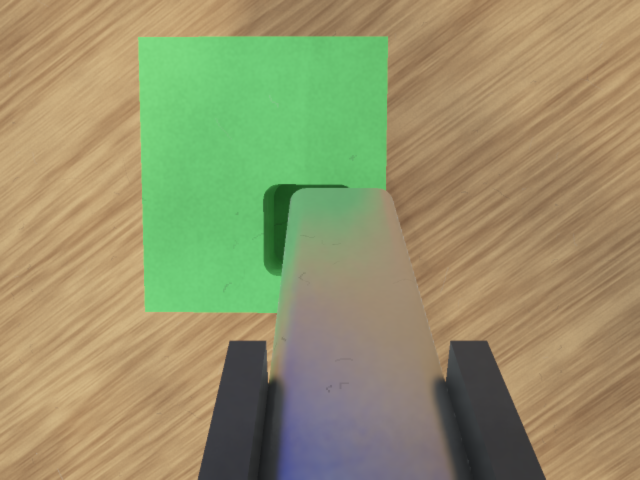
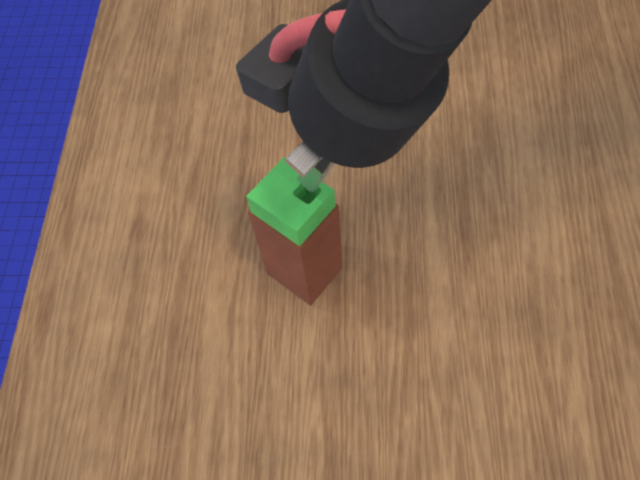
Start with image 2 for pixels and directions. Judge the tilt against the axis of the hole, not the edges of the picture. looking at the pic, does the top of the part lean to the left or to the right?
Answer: right
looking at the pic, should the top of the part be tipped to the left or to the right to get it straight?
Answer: left
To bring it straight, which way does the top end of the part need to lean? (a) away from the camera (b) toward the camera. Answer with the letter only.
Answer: a
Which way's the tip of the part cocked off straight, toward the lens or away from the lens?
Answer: Away
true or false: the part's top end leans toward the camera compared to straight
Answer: true
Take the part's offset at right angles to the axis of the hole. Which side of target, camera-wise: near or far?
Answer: Far.
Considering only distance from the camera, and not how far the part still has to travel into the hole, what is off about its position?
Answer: It is too far from the camera
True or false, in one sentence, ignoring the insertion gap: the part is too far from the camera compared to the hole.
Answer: True, it is too far from the camera.
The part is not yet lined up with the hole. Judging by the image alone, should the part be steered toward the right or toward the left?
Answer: Toward the left
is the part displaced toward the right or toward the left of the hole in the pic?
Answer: toward the right
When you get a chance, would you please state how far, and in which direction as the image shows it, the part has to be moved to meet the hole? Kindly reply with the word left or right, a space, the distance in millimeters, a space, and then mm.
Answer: left 4.1 mm
